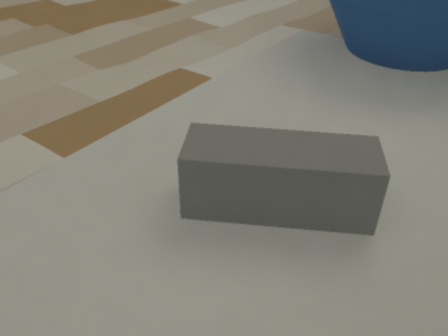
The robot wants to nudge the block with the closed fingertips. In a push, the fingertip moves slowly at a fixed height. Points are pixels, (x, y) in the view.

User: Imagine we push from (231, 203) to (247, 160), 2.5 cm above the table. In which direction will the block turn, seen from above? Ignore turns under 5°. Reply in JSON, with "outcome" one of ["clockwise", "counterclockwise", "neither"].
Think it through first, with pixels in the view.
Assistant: In the view, it goes mostly up.
The center of mass is at (279, 177). Projected to the push's height, it's at (281, 158).
The push's line passes left of the center of mass.
Pushing up, left of the center of mass, turns it clockwise.
Answer: {"outcome": "clockwise"}
